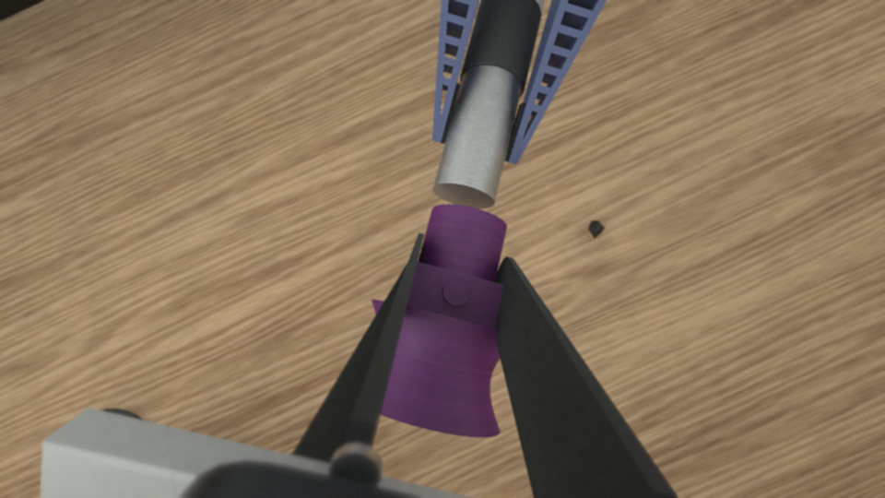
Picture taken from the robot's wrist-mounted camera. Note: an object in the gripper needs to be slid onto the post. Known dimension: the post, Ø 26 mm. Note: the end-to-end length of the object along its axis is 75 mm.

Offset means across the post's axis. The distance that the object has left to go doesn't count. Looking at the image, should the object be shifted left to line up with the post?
Yes
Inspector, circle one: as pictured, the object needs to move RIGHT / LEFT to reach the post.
Left
